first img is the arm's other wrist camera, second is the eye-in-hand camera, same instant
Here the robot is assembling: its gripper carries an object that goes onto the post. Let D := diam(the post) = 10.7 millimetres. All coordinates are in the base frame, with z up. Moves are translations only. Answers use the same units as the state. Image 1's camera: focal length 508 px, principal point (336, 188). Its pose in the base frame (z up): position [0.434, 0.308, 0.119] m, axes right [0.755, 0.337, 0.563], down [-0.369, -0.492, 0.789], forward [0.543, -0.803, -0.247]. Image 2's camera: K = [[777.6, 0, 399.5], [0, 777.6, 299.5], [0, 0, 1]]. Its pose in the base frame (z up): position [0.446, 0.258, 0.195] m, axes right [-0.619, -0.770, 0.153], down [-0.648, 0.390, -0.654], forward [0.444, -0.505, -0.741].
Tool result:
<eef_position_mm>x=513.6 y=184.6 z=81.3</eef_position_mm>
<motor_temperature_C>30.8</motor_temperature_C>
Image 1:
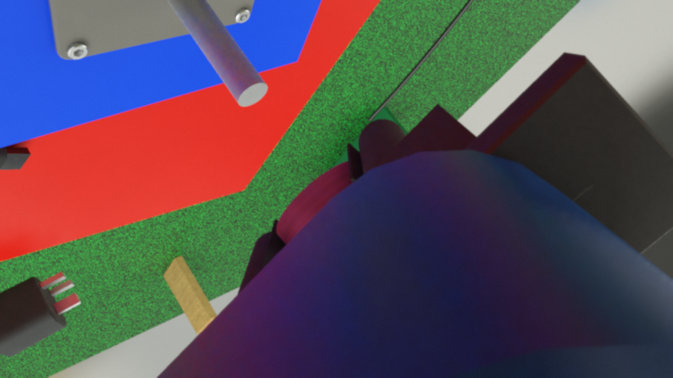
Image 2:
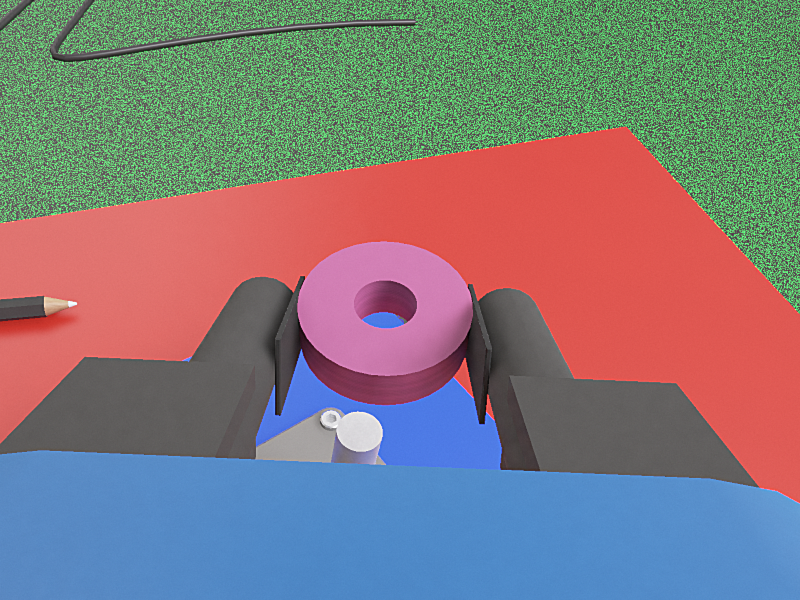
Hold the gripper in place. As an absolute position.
x=513.6 y=184.6 z=81.3
